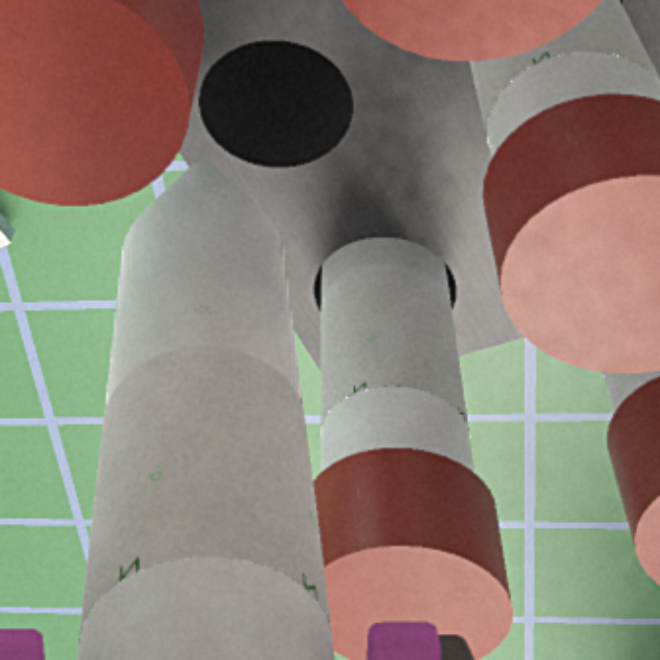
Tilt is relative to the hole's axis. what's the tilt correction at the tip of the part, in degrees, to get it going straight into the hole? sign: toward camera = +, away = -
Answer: +7°

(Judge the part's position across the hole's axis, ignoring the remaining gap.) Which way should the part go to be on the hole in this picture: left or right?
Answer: right

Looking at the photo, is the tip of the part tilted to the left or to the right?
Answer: To the left.

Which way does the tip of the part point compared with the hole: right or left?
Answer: Left

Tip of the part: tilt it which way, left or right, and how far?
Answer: 6° to the right

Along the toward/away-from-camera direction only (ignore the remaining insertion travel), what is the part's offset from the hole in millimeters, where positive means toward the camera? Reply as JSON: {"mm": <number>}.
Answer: {"mm": -6.6}

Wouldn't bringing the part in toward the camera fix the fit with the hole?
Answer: Yes
